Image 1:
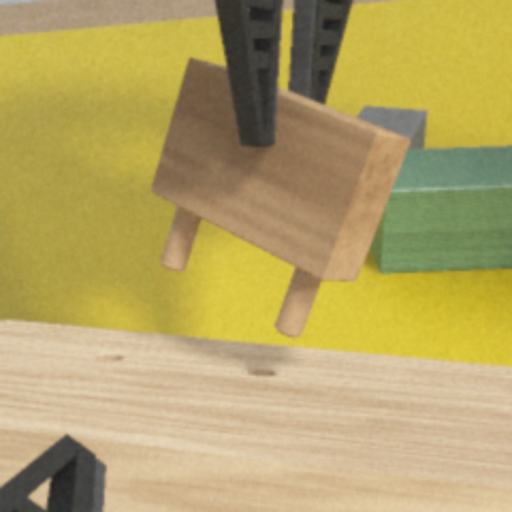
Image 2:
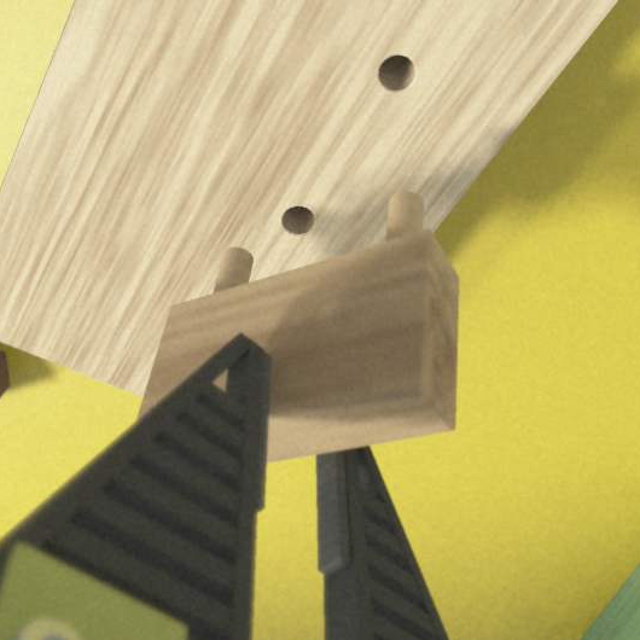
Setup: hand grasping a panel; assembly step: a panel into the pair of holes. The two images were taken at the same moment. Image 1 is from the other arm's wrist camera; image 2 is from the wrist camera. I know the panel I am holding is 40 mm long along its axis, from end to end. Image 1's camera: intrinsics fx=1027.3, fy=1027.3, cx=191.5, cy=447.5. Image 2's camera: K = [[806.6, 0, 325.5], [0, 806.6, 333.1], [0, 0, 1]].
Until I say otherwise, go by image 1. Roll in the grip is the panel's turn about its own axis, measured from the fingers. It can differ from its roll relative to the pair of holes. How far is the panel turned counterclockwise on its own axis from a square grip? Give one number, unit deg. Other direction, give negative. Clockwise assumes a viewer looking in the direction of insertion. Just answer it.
-15
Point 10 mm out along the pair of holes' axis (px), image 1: (185, 316)
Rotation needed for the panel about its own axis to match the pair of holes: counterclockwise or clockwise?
Counterclockwise
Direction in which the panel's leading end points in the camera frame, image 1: [-0.30, 0.87, 0.39]
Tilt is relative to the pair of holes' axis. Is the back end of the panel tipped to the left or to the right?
right
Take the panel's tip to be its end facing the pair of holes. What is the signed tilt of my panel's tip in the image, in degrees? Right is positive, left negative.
-15°
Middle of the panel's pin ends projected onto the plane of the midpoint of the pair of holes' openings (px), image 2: (317, 187)
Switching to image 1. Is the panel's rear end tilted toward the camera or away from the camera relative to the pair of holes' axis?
Toward
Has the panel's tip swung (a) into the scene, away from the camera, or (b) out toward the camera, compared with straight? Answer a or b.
a
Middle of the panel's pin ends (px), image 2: (318, 230)
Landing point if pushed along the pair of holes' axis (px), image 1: (223, 369)
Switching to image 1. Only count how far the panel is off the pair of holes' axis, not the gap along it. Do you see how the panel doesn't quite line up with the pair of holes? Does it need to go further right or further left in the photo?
It needs to go further left.
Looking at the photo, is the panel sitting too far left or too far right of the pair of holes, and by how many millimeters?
Too far right, 8.1 mm
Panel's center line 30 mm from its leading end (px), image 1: (277, 149)
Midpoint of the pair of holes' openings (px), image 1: (184, 364)
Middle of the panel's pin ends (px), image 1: (227, 299)
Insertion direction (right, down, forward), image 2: [-0.02, -0.63, 0.78]
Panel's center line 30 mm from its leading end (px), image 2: (292, 379)
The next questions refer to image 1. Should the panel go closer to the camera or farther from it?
Farther
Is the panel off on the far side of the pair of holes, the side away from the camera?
No
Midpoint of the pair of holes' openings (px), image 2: (344, 151)
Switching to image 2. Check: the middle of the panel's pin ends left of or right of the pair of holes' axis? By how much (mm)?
Left, 5.3 mm
